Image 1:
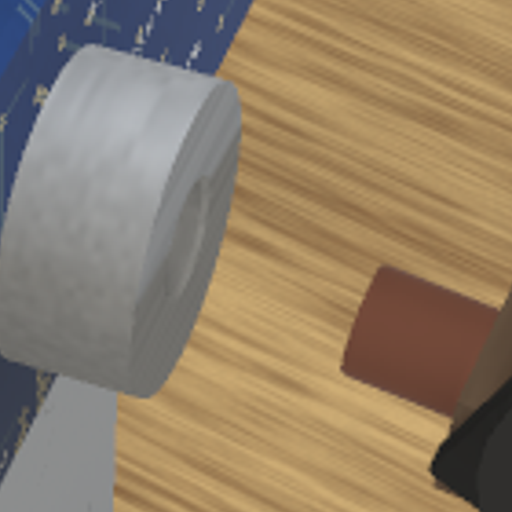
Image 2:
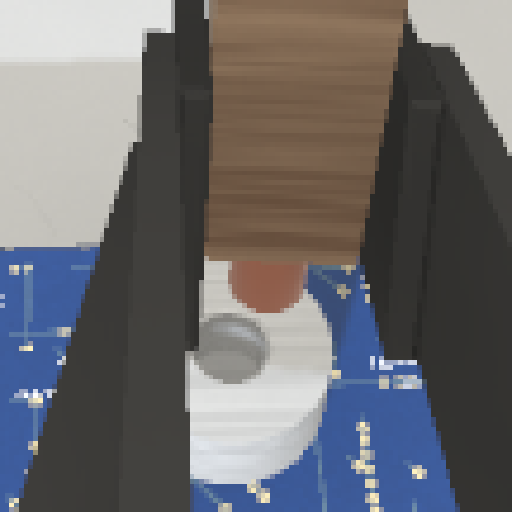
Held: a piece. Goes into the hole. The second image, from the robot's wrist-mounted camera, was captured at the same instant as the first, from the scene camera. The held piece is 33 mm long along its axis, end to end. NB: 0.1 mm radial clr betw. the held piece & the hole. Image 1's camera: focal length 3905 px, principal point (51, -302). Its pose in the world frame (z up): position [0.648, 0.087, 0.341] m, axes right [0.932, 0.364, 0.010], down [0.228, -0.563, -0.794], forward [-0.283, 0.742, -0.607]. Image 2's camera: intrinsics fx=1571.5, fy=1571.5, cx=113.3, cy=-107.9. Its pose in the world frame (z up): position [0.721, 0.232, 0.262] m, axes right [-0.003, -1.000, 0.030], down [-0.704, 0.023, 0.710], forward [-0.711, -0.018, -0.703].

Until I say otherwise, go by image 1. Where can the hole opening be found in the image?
(187, 239)
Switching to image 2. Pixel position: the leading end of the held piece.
(265, 283)
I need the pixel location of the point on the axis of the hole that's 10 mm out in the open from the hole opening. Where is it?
(236, 280)
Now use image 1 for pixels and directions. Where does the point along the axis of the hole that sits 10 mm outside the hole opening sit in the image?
(375, 293)
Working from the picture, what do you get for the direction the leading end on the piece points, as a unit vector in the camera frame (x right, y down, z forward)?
[-0.91, -0.33, 0.24]
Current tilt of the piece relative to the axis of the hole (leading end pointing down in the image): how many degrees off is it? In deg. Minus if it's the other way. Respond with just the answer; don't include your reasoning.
-6
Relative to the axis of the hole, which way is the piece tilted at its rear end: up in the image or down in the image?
Down
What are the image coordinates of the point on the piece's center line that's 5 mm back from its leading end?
(456, 356)
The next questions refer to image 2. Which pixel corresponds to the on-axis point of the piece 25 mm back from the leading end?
(298, 49)
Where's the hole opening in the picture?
(230, 345)
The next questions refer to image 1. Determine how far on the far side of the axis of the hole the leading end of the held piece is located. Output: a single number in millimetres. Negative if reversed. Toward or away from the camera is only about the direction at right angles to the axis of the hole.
-2
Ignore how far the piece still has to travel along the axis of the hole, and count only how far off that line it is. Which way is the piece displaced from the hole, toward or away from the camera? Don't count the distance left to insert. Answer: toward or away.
toward
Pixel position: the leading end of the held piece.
(361, 318)
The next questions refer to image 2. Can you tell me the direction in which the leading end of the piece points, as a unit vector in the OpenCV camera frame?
[-0.03, 0.78, 0.63]
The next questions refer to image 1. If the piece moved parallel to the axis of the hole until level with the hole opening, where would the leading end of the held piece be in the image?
(172, 264)
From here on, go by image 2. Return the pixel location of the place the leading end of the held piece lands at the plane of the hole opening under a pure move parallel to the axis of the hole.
(257, 348)
